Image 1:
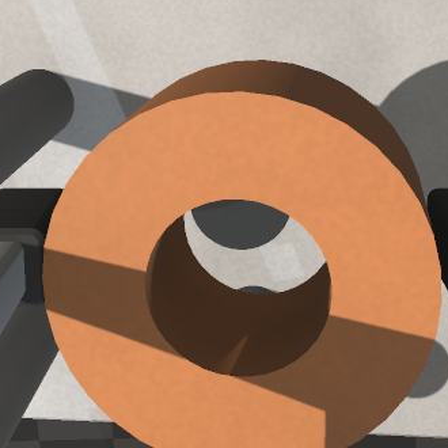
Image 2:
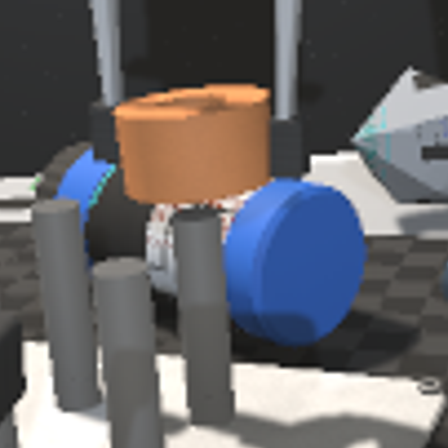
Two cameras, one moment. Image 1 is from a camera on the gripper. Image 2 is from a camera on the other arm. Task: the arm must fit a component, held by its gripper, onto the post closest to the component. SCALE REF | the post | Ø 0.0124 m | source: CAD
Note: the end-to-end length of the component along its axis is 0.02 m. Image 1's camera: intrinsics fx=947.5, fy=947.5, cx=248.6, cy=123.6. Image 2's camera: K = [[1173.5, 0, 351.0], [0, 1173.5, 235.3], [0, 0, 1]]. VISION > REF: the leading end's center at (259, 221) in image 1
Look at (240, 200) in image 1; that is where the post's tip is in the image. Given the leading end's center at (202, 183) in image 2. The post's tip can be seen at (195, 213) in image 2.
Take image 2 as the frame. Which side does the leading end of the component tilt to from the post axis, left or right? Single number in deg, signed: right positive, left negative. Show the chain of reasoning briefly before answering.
Leading end at (202, 183)
20 mm back along its center line: (191, 102)
If it were straight, that would be at (196, 102)
The difference has a component of 4.6 px left
At about 4.22 px/mm, that's 4.6 / 4.22 = 1.1 mm
Its back end leans asin(1.1 / 20) = 3° that way, so its leading end points right
So: 3
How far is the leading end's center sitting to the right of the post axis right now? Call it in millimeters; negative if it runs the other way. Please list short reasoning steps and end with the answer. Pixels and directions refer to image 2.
Leading end at (202, 183), post at (195, 213)
Gap along the axis ≈ 7.9 mm
Pushed straight on, it lands at (205, 214)
Its miss has a component of 9.7 px right
Scale that way ≈ 4.09 px/mm
Offset = 9.7 / 4.09 = 2.4 mm
So: 2.4
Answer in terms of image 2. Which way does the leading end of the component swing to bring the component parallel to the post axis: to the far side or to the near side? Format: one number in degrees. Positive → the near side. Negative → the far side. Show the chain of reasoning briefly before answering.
If it were straight, the component would be seen about 75° from end-on
It's seen about 76° from end-on
Its back end leans 76 - 75 = 1° to the far side, so its leading end points to the near side
So: -1
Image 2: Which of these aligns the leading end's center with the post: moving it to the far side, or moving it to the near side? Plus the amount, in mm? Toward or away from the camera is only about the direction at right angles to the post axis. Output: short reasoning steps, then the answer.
Image 2: leading end at (202, 183), post at (195, 213)
Image 1: leading end at (259, 221), post at (240, 200)
Let g be the gap along the axis, d the offset away from image 2's camera, and s the offset to the right in image 2
s ≈ 2.4 mm
In image 2 it looks 7.3 mm out along the axis: 0.96 g + 0.29 d = 7.3
In image 1 it looks 1.9 mm out along the axis: 0.29 g - 0.78 d - 0.55 s = 1.9
Solving: g = 8.0 mm, d = -1.2 mm
So: 1.2 mm to the far side
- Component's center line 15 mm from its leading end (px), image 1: (244, 269)
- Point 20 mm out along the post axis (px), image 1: (228, 258)
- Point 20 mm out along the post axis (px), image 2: (188, 134)
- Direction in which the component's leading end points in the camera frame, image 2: [0.09, 0.95, 0.30]
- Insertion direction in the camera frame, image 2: [0.04, 0.95, 0.32]
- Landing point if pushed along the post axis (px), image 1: (262, 201)
